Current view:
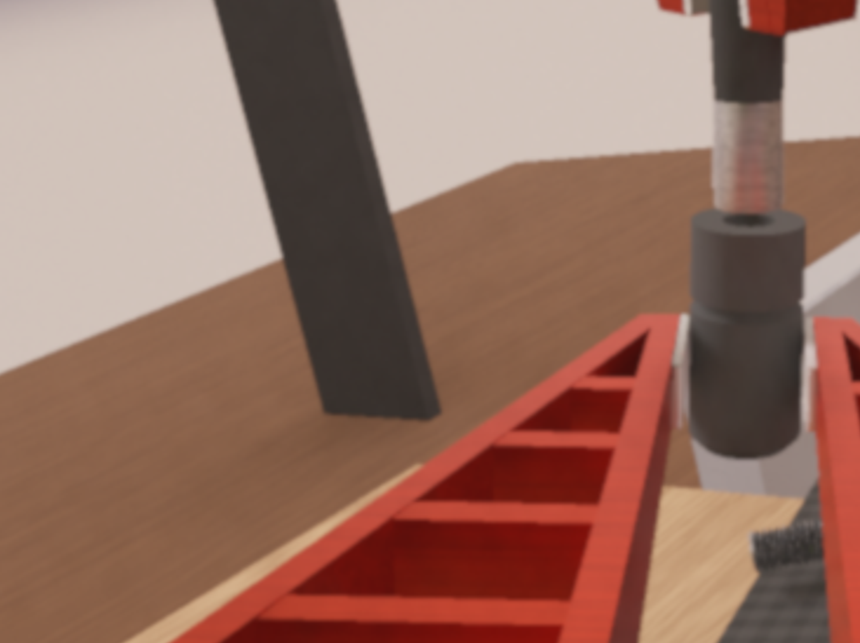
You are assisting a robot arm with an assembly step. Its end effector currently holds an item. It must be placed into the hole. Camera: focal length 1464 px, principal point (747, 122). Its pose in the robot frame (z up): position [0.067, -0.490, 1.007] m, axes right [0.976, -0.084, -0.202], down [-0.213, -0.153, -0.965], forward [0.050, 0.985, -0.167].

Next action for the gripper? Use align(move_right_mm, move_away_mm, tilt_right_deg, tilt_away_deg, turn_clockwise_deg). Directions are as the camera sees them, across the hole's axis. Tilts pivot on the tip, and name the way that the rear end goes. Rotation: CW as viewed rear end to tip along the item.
align(0.0, 37.3, 1, -2, 0)
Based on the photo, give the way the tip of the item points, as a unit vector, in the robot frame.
[-0.20, 0.00, -0.98]
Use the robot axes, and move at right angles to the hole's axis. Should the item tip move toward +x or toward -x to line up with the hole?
+x
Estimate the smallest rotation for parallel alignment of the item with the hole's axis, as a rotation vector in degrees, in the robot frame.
[2, 1, 0]
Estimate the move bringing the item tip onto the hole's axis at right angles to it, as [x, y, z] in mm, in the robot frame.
[3.5, 37.1, 0.5]
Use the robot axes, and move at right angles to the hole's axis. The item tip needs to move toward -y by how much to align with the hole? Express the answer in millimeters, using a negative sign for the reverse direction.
-37.1
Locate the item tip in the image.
(748, 205)
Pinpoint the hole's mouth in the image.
(748, 220)
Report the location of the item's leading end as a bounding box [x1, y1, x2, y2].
[713, 198, 783, 213]
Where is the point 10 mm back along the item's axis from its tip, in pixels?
(748, 74)
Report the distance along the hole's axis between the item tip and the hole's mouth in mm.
10.7 mm
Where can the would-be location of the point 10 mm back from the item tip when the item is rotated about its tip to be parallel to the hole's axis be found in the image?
(751, 74)
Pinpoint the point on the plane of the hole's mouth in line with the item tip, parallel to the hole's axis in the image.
(746, 342)
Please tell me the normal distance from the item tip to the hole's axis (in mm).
37.3 mm
